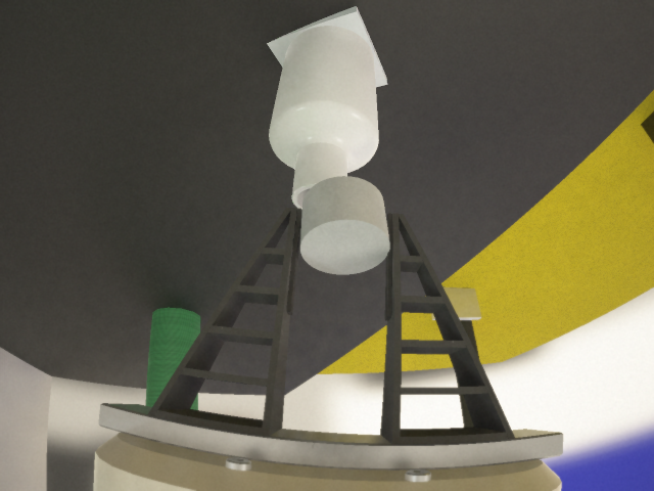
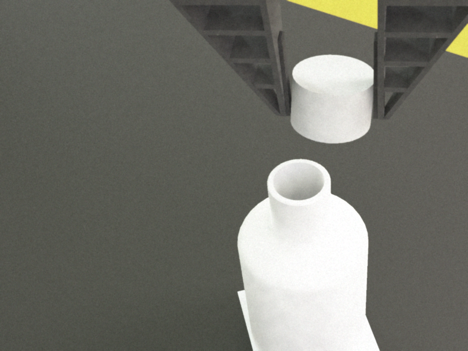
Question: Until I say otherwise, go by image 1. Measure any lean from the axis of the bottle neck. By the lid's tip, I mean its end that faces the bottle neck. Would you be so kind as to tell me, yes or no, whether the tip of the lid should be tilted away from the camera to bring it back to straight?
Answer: No

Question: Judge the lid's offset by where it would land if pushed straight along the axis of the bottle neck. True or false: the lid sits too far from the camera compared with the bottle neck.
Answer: False

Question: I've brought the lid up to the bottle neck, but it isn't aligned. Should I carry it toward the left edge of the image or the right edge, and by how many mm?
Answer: The left edge, 7.3 mm

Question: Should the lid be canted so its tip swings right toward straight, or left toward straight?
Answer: Right

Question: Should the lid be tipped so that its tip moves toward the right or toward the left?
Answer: Its tip should move toward the right.

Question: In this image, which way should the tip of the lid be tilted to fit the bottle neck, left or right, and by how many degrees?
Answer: Right, 3 degrees
